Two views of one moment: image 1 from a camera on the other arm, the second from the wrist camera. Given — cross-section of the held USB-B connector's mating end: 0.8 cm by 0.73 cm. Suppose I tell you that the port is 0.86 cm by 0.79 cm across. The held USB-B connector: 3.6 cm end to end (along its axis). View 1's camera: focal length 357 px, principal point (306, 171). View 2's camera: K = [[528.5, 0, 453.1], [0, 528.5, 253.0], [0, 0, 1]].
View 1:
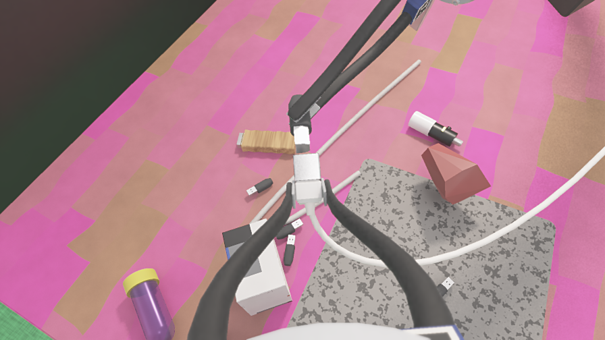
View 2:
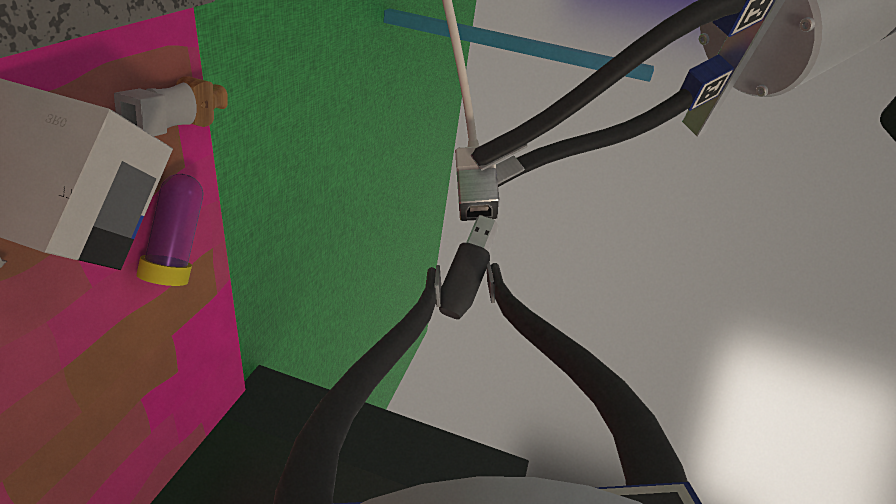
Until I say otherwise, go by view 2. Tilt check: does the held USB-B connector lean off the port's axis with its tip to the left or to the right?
right

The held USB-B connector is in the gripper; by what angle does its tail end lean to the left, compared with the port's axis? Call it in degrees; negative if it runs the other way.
25

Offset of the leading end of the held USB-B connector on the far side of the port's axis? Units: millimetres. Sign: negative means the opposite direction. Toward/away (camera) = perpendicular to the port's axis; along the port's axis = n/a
1.4

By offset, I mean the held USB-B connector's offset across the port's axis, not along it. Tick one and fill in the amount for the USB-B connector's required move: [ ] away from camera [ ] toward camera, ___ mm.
Toward camera, 1.4 mm
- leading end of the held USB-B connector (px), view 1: (302, 148)
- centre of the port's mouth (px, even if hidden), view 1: (306, 156)
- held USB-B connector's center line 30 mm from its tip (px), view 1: (298, 106)
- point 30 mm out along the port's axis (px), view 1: (301, 101)
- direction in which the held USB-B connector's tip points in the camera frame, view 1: [0.08, 0.82, -0.57]
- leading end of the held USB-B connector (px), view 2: (487, 222)
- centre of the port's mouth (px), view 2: (479, 211)
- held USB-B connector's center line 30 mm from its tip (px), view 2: (455, 298)
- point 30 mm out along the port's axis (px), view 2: (486, 291)
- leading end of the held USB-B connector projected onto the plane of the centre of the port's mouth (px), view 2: (486, 212)
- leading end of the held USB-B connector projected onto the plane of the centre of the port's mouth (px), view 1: (303, 155)

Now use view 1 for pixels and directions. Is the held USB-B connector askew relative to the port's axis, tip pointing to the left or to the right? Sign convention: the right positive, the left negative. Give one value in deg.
1
